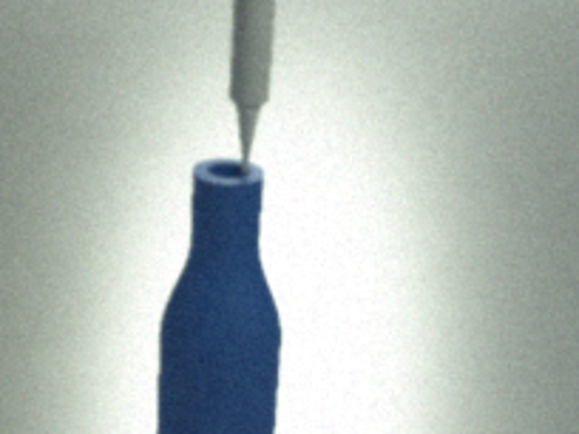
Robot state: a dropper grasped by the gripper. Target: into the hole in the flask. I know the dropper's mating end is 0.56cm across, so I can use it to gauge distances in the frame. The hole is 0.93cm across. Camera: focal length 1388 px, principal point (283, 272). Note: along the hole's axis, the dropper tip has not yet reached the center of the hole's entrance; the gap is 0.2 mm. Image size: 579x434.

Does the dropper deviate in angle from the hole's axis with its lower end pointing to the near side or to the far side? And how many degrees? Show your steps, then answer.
Lower end at (244, 171)
30 mm back along its center line: (252, 34)
If it were straight, that would be at (252, 34)
The difference has a component of 0.4 px to the far side
At about 1.34 px/mm, that's 0.4 / 1.34 = 0.3 mm
Its upper end leans asin(0.3 / 30) = 1° that way, so its lower end points to the near side
Answer: 1° to the near side
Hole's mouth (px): (228, 170)
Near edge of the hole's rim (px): (228, 178)
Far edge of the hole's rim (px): (229, 162)
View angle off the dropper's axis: 69°
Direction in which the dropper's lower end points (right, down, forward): [-0.07, 0.91, 0.42]
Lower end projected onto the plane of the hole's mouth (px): (244, 172)
